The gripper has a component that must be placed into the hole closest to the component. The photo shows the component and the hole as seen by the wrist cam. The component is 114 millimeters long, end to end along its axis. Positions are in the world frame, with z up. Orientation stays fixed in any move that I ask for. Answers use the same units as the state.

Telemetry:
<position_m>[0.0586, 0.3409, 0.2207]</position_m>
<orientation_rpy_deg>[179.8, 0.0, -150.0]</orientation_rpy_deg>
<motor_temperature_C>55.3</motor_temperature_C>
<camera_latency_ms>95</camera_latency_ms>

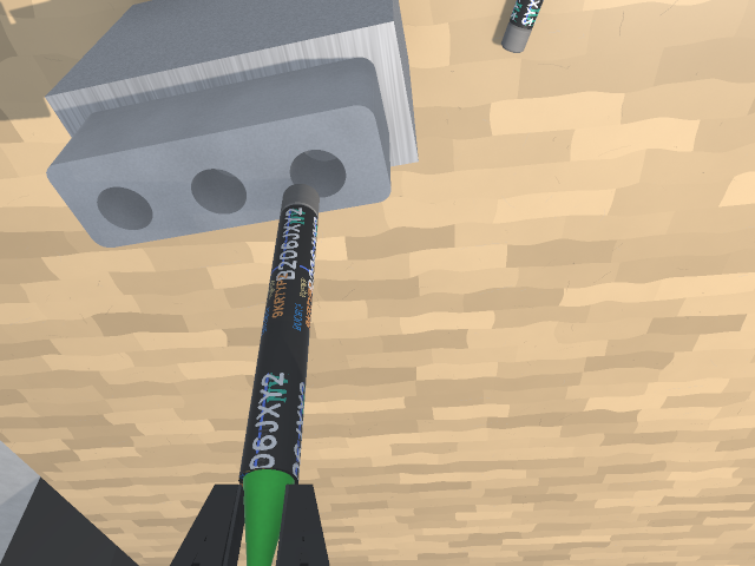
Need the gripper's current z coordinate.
0.2207

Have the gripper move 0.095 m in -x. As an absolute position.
[-0.0364, 0.3409, 0.2207]
